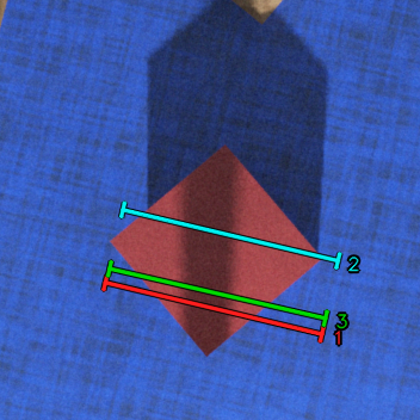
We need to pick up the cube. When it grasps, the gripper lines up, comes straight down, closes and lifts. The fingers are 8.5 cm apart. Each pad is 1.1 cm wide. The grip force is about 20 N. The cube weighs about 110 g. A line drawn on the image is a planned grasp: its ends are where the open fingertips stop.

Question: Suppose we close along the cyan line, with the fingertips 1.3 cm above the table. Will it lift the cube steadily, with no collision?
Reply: Yes
